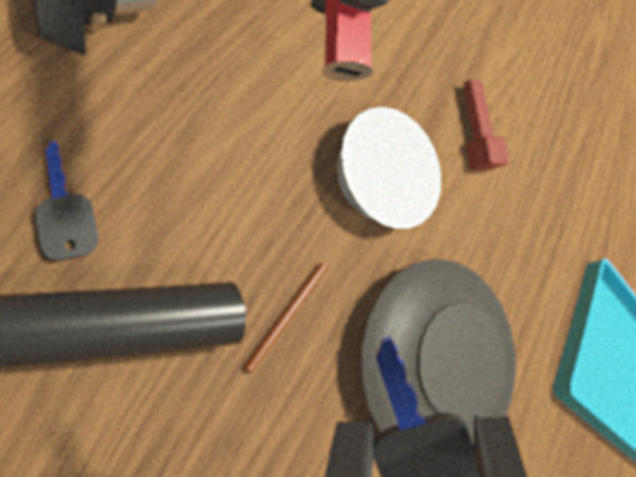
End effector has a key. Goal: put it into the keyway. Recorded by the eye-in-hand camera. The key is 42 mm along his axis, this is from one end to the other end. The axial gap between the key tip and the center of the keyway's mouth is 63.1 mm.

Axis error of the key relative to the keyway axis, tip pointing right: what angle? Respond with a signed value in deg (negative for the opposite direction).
-15.0
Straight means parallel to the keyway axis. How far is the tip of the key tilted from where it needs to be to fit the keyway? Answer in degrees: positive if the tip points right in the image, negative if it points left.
-15.0°
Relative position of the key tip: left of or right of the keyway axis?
Right
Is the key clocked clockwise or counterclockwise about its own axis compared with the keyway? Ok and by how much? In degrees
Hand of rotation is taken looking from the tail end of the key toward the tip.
Can't tell exactly from this view: probably between 25.0° counterclockwise and 53.0° counterclockwise. I'd look again from closer, or from another side.
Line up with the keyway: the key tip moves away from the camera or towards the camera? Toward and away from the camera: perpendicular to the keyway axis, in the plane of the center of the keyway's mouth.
Away
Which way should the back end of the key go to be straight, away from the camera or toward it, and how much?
Toward the camera, 14.5 degrees.
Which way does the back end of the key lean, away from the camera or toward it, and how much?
Away from the camera, 14.5 degrees.
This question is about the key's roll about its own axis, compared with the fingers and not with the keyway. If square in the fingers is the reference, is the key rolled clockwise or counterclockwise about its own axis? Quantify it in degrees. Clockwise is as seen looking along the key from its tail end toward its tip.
Hard to tell from this view: somewhere between 11.0° clockwise and 17.0° counterclockwise. I'd look again from closer, or from another side.
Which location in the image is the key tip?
[386, 338]
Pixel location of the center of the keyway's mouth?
[347, 71]
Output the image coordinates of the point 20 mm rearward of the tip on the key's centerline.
[413, 421]
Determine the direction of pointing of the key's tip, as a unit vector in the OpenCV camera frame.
[-0.27, -0.95, -0.13]
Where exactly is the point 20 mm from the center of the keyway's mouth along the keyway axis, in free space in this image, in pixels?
[347, 150]
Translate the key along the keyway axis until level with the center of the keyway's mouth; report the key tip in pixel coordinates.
[378, 53]
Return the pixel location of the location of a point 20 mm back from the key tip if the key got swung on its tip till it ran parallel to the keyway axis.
[390, 432]
